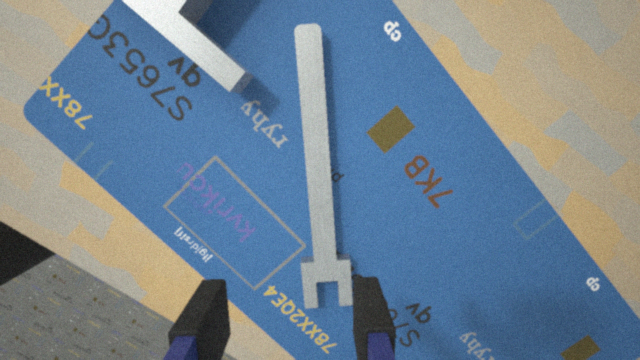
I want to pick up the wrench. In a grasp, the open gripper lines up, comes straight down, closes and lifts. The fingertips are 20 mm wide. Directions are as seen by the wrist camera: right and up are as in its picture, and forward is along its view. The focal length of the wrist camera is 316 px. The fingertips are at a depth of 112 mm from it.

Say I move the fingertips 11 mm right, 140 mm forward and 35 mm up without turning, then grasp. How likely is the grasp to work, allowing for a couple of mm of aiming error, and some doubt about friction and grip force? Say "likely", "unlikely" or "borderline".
unlikely
